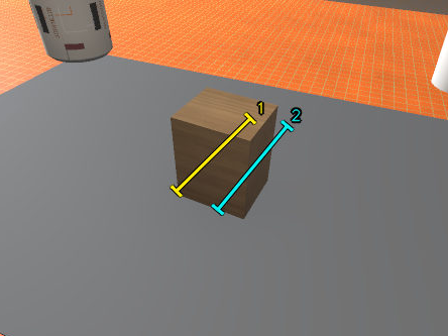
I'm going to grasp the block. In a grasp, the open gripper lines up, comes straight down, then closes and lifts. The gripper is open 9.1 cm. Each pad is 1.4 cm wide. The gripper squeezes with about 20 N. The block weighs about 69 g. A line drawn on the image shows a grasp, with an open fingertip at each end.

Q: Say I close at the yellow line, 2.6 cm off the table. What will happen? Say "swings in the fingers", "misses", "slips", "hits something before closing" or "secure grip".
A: secure grip
